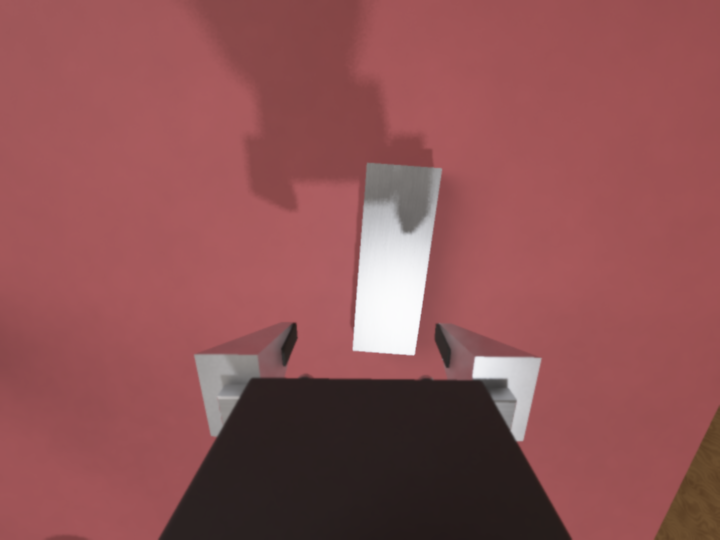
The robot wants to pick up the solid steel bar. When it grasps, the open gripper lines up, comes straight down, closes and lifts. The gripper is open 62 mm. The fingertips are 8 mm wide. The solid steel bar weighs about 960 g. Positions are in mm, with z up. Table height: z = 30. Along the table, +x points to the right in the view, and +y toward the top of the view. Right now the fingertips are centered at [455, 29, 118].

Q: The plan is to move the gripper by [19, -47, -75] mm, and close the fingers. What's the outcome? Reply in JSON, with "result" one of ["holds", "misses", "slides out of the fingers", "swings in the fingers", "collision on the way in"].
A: {"result": "swings in the fingers"}

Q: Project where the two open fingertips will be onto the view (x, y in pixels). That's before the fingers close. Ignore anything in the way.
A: [350, 335] and [433, 335]
